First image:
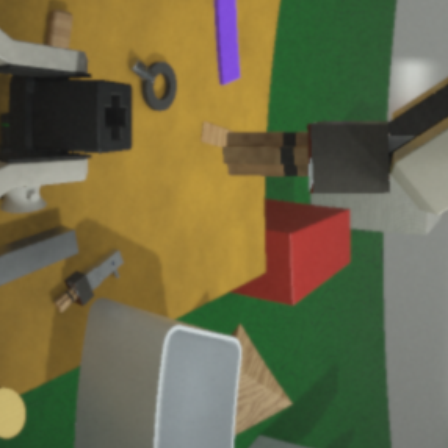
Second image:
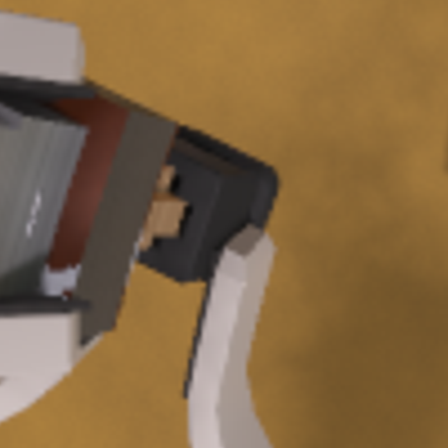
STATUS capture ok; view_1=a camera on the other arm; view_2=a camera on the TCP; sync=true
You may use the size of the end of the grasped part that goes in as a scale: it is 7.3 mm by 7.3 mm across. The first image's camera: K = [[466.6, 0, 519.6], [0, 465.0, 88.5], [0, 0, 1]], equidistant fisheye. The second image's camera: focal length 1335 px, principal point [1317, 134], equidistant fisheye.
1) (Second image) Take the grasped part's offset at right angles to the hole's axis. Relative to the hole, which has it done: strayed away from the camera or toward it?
toward

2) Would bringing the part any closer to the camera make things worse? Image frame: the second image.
Yes

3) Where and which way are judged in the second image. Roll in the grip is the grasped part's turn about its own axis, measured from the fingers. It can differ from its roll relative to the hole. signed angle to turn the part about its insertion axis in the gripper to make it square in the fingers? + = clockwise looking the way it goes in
-20°
